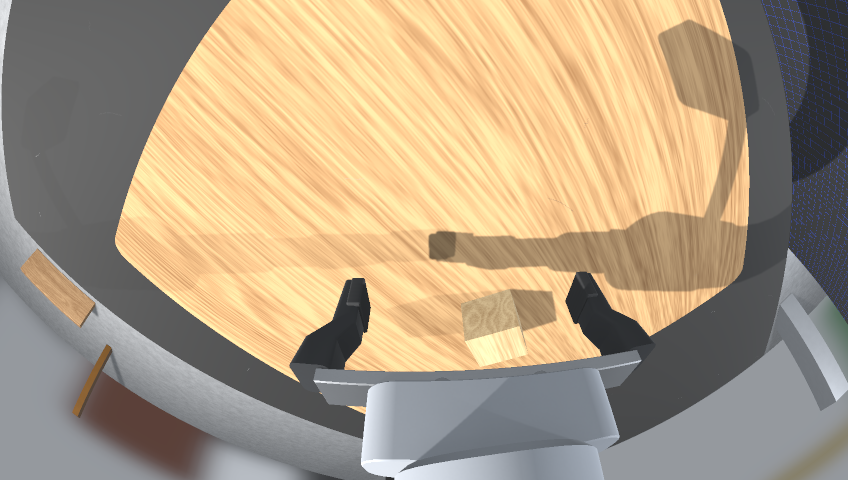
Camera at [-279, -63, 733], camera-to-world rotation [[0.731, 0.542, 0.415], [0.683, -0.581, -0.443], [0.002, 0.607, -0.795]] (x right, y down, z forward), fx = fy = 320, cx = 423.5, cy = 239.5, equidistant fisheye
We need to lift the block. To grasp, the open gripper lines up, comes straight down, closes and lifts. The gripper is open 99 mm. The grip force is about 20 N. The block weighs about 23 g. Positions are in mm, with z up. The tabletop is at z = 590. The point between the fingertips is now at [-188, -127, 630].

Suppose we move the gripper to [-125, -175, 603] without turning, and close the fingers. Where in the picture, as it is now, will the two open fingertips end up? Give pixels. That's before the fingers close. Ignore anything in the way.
[405, 340] and [541, 333]

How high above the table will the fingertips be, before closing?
13 mm

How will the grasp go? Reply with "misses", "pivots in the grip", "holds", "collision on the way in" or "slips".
holds

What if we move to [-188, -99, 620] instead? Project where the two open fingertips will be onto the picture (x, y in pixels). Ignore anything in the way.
[408, 245] and [607, 241]

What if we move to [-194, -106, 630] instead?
[385, 263] and [598, 257]
